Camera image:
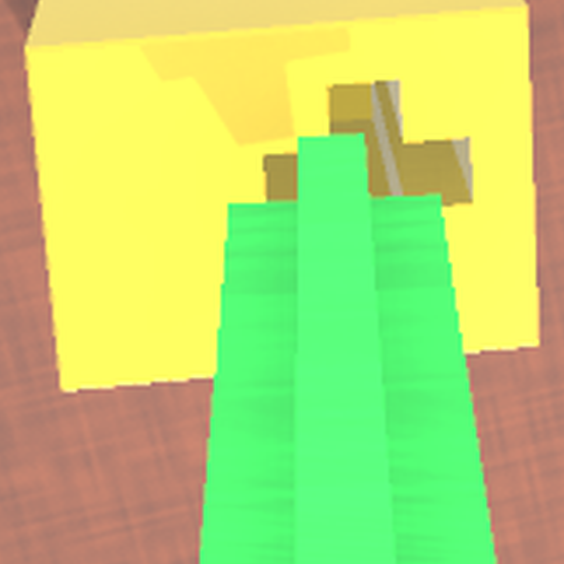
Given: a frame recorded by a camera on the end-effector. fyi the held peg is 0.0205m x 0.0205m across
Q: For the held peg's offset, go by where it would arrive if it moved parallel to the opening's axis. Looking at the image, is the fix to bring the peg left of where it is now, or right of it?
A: The fix is to bring it right.
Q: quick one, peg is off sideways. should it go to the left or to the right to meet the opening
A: to the right
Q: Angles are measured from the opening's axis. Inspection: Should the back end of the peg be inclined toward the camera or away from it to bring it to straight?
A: The back end should be inclined 6° toward the camera.
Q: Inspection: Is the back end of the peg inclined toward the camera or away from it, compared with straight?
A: The back end is inclined 6° away from the camera.
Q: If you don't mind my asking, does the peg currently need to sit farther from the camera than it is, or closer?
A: farther
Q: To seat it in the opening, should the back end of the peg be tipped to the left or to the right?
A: right
